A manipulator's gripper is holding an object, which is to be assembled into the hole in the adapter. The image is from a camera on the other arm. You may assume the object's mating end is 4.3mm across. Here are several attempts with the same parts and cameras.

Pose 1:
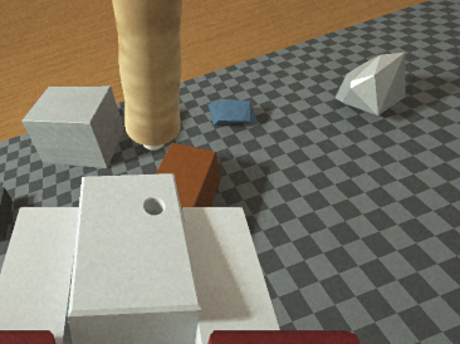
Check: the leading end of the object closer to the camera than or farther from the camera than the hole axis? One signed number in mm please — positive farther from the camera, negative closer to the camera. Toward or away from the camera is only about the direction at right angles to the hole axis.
-4
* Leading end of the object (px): (153, 141)

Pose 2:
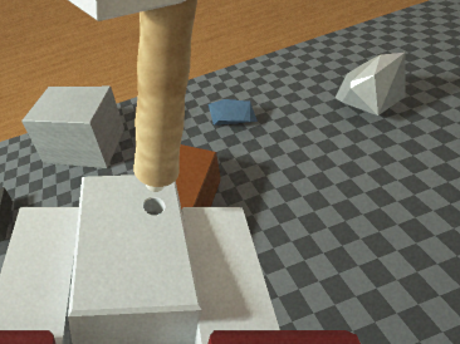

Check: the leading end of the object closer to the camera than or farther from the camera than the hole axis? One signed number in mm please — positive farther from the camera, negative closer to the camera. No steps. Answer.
2
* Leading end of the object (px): (155, 184)

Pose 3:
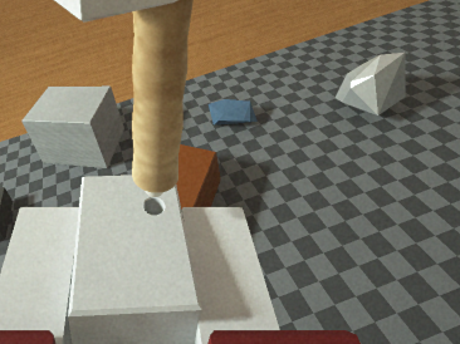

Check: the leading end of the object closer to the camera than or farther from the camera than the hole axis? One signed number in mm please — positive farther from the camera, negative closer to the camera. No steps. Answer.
0
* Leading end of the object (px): (154, 189)

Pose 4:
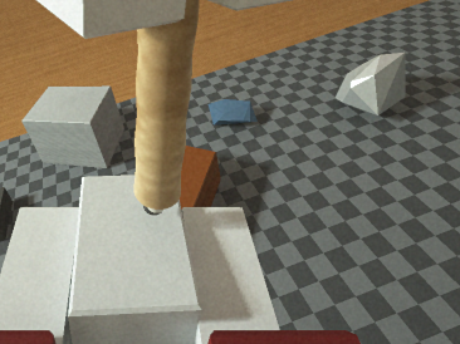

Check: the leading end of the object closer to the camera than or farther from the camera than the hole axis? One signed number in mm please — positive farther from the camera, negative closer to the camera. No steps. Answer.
-2
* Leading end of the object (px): (156, 205)

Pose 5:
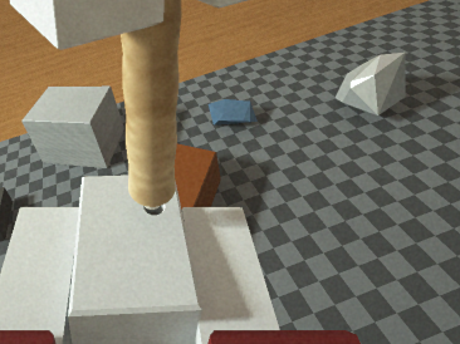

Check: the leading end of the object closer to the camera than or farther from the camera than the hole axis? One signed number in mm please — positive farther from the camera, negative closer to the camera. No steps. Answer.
-2
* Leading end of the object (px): (151, 201)

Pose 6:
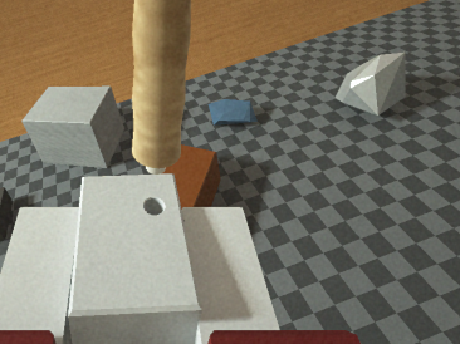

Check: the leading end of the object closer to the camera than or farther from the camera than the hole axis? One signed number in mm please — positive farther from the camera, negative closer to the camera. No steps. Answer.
0
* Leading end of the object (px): (155, 167)

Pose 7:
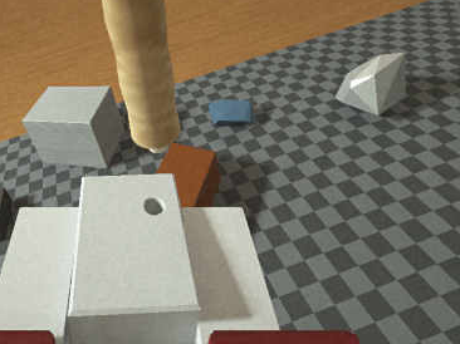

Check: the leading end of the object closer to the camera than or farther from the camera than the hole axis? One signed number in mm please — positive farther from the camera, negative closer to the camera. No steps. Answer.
1
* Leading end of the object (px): (158, 145)

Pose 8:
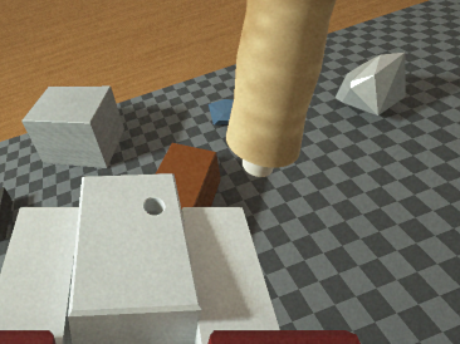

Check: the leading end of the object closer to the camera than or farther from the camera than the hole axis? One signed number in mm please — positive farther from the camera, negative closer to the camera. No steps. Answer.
-12
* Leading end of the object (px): (257, 166)
